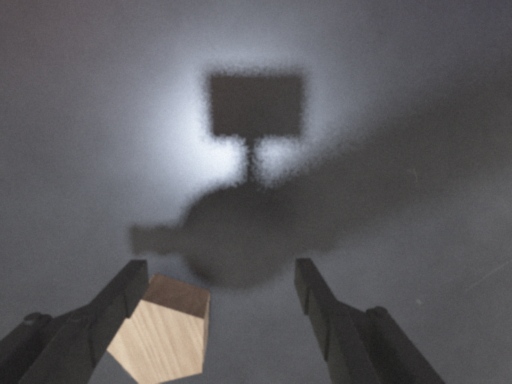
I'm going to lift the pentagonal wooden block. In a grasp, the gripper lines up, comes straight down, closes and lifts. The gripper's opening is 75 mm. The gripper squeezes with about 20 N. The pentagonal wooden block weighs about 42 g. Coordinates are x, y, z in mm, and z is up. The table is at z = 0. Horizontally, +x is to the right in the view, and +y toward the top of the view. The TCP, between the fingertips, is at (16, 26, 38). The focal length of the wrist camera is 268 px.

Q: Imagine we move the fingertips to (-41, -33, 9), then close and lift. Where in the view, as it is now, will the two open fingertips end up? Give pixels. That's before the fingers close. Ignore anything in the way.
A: (83, 331) and (198, 328)

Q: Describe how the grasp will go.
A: A finger hits the pentagonal wooden block on the way in.

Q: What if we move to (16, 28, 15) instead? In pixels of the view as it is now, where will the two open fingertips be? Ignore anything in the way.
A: (160, 247) and (286, 246)

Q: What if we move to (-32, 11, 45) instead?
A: (46, 310) and (201, 307)
